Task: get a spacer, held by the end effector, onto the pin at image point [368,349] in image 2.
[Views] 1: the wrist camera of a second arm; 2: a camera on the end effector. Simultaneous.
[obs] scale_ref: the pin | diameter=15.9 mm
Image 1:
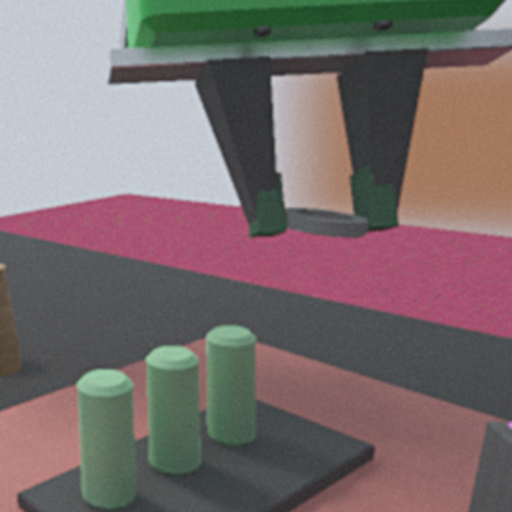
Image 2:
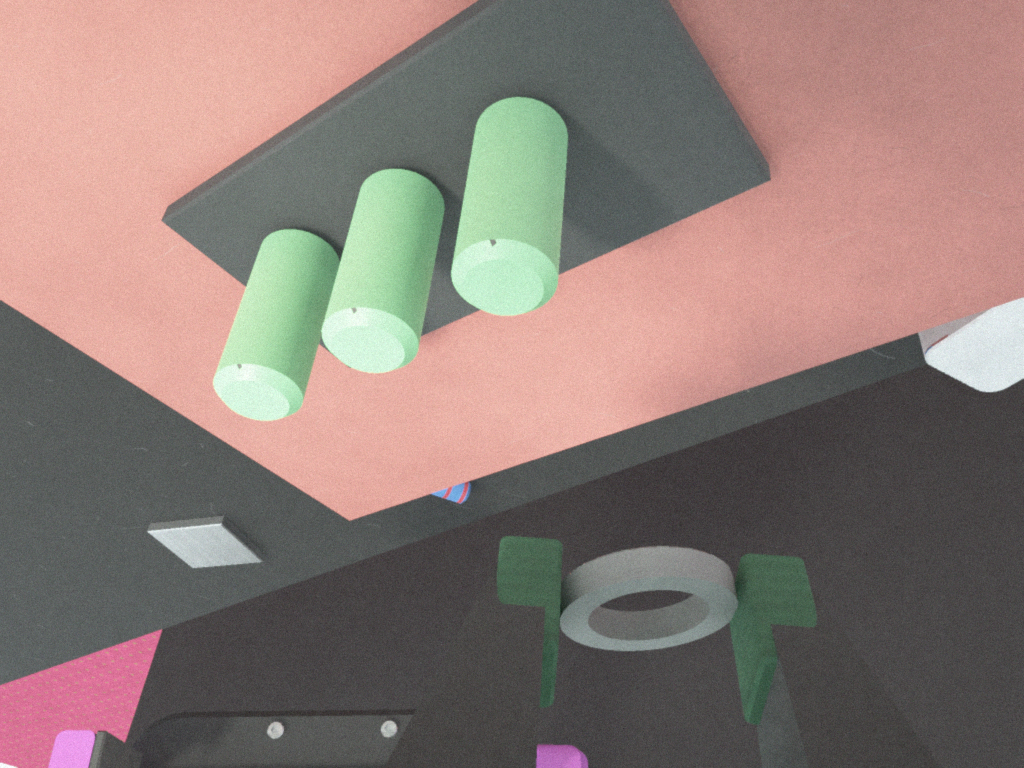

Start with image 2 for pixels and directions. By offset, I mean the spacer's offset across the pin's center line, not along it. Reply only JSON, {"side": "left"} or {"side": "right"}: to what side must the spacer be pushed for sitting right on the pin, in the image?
{"side": "left"}

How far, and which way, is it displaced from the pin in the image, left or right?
44.4 mm right

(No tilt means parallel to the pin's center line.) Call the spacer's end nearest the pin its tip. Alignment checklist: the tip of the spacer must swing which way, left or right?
right

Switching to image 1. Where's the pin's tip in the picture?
(172, 353)

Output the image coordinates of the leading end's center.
(322, 229)

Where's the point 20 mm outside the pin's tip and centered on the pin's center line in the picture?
(171, 290)

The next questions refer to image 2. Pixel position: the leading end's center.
(644, 586)

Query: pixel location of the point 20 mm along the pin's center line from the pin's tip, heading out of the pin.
(344, 452)

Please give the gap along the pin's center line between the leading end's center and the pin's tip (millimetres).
37.1 mm

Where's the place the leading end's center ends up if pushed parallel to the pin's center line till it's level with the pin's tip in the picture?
(642, 374)

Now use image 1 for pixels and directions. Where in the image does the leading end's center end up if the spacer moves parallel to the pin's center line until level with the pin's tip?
(320, 348)

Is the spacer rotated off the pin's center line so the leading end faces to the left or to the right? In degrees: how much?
left, 7 deg
